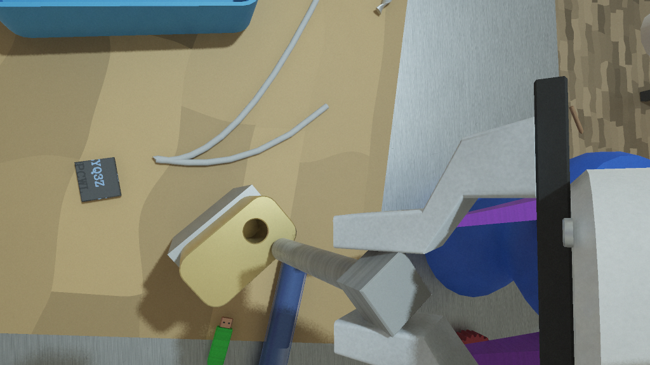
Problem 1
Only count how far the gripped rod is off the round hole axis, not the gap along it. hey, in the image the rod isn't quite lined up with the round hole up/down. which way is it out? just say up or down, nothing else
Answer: down
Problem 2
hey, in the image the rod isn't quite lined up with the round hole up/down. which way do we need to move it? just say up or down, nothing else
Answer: up
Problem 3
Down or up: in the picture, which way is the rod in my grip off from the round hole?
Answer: down
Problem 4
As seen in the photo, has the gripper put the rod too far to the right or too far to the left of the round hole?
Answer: It has put it too far to the right.
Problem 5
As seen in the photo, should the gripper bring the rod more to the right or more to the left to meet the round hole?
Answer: It should bring it more to the left.
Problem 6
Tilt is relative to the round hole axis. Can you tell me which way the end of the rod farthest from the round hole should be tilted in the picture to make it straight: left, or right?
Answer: Left
